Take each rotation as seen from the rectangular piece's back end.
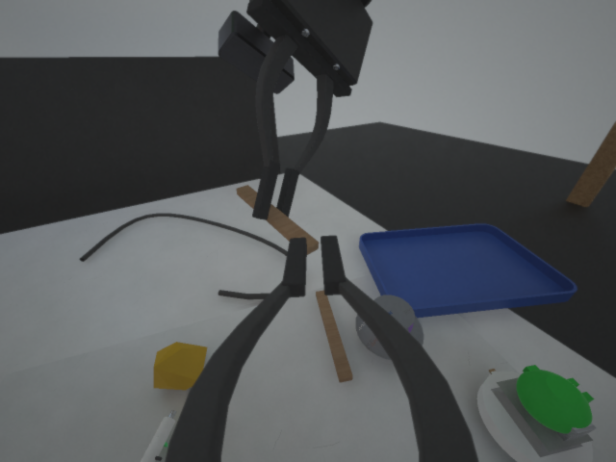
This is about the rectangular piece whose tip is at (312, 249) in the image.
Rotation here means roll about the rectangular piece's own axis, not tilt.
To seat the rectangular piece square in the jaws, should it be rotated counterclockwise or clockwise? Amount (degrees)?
counterclockwise, 31°
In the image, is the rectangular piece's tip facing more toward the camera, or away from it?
toward
